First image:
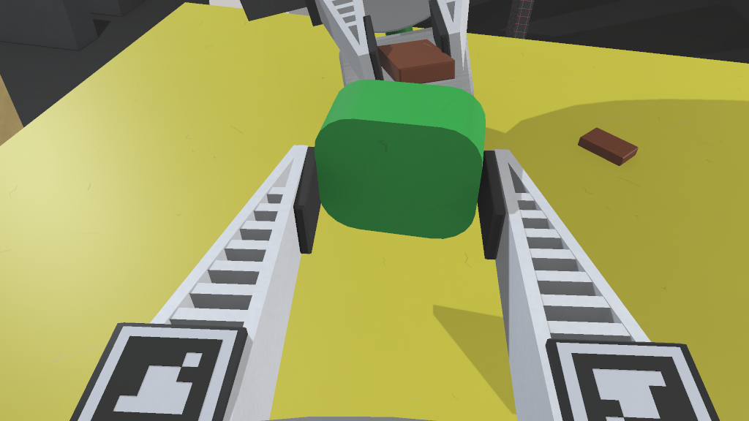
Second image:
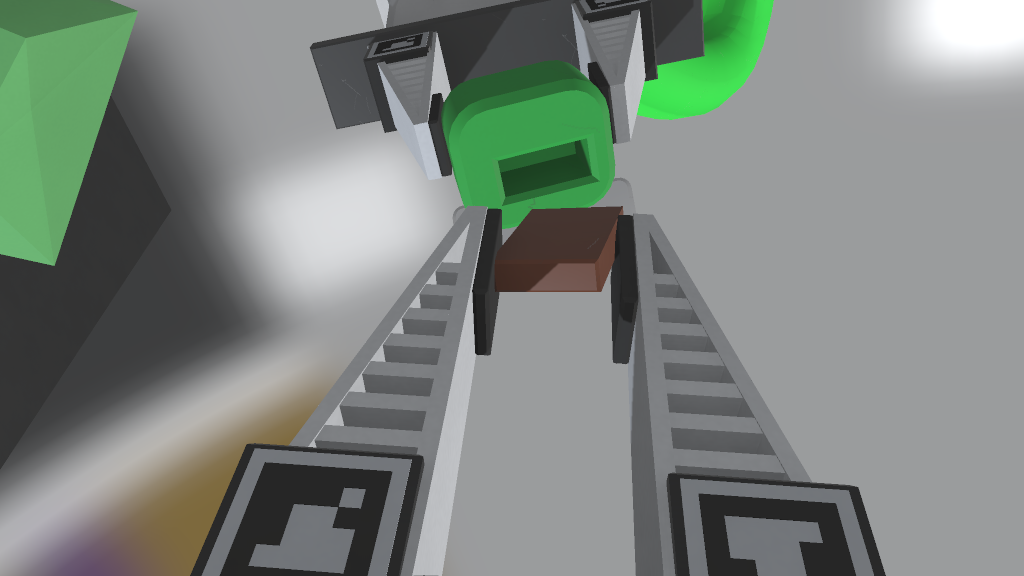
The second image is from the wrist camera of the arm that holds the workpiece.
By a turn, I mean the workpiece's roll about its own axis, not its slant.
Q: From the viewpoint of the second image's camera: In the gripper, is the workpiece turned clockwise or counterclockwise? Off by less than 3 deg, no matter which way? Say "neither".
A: Counterclockwise
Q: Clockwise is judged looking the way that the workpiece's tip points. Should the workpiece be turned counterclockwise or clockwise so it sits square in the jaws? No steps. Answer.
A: Clockwise
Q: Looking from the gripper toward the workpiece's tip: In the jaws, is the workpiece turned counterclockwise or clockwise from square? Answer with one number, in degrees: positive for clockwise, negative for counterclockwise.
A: -9
